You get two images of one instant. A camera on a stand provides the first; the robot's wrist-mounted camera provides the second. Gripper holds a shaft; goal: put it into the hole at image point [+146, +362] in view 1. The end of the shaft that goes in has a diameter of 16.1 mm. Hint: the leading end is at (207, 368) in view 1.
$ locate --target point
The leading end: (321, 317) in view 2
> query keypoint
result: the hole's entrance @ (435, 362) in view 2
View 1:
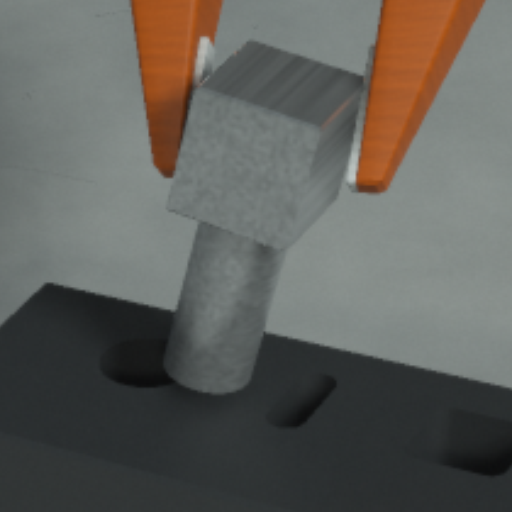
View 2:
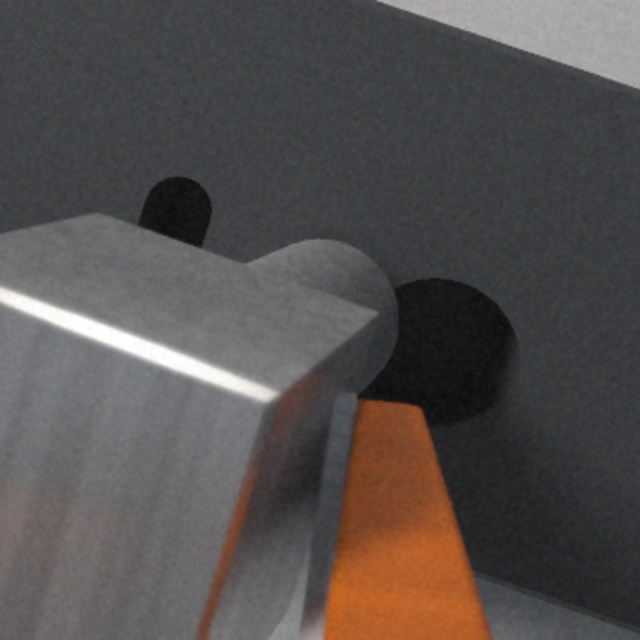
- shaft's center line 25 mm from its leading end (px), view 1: (238, 252)
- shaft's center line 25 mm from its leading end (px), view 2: (239, 374)
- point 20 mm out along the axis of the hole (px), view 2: (436, 416)
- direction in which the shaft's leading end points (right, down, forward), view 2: [0.20, 0.00, 0.98]
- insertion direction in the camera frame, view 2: [0.02, -0.01, 1.00]
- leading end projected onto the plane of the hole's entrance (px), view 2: (324, 312)
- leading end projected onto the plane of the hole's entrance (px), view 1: (206, 381)
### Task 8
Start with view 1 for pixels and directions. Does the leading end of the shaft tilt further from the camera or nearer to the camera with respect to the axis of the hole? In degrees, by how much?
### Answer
further, 2°
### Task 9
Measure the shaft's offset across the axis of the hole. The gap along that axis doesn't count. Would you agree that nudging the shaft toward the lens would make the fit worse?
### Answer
Yes
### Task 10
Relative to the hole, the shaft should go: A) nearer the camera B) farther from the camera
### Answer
B
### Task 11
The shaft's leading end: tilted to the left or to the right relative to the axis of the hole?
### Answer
left
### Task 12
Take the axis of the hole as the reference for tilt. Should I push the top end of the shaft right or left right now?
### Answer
Left
